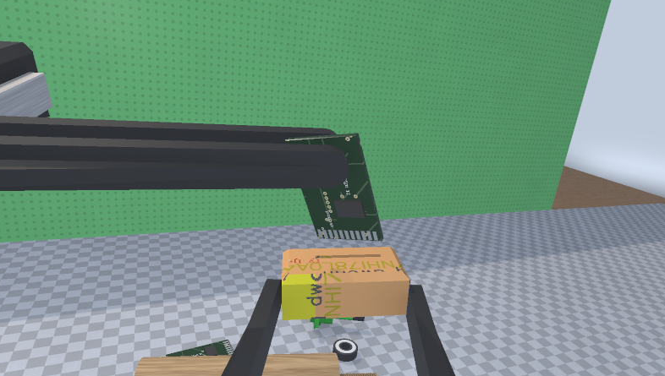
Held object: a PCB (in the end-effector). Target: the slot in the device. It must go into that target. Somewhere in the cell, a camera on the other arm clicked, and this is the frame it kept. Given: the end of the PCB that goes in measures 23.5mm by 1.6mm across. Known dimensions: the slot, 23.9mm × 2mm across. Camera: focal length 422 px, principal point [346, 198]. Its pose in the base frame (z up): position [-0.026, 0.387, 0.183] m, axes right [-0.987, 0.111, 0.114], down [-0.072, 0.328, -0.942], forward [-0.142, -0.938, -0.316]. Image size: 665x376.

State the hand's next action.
Tilt the PCB's back end 15.3° right and 12.1° away from the camera, pivoting on its tip. Twist it 29.7° counterclockwise, as seen from its back end. Move the PCB 8.7 mm away from the camera. Then slide it straight in.

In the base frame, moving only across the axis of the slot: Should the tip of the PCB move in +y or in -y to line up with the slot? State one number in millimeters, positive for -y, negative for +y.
8.7

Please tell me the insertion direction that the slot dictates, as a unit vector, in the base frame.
[-0.08, -0.01, -1.00]

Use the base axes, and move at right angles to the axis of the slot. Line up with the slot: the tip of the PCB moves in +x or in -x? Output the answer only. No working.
-x

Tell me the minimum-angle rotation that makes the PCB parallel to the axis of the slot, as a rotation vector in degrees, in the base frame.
[10, -17, -1]

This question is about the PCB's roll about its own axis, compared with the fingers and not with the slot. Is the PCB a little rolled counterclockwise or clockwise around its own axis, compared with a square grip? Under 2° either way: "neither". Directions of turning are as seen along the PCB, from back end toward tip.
clockwise
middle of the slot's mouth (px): [348, 256]
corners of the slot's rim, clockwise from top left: [315, 255], [380, 254], [381, 256], [315, 258]
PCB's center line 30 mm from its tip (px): [326, 159]
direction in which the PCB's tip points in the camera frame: [0.23, 0.83, 0.50]
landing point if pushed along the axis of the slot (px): [348, 267]
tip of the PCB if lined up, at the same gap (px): [349, 228]
